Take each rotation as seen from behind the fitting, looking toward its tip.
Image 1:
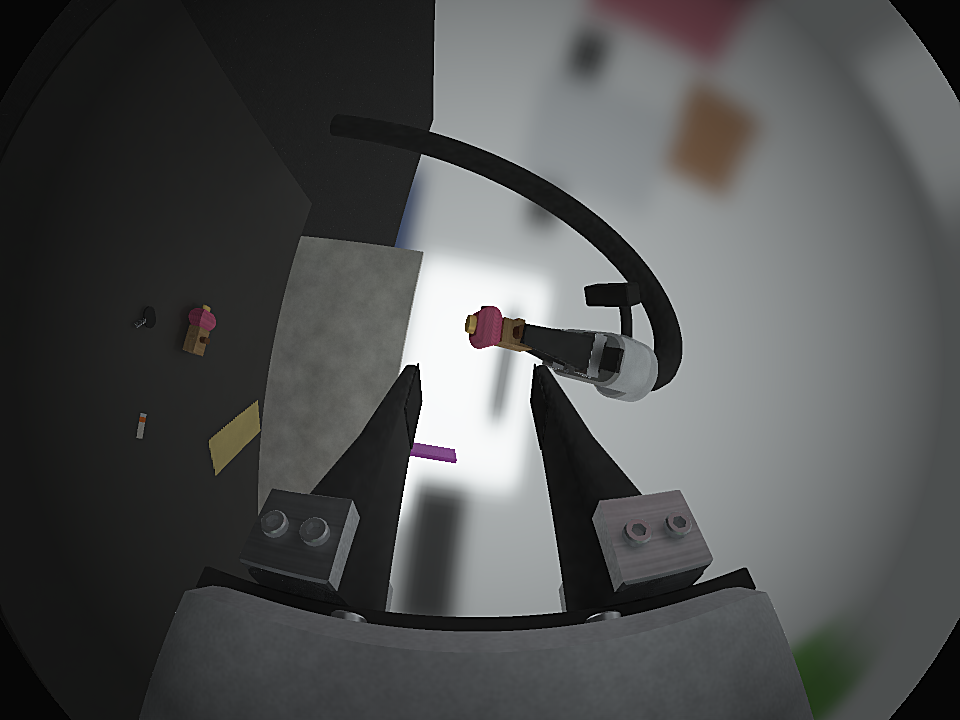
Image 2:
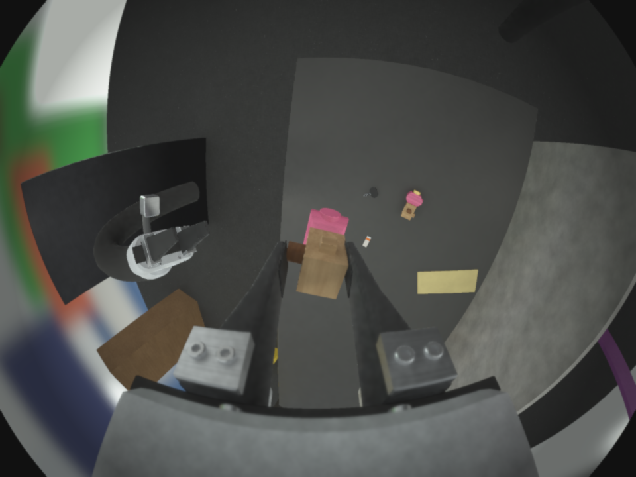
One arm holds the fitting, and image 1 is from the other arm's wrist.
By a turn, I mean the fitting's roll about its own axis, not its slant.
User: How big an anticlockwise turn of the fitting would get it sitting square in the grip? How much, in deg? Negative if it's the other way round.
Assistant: 12
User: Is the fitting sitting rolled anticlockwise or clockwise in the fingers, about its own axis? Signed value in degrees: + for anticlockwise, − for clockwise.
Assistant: -12
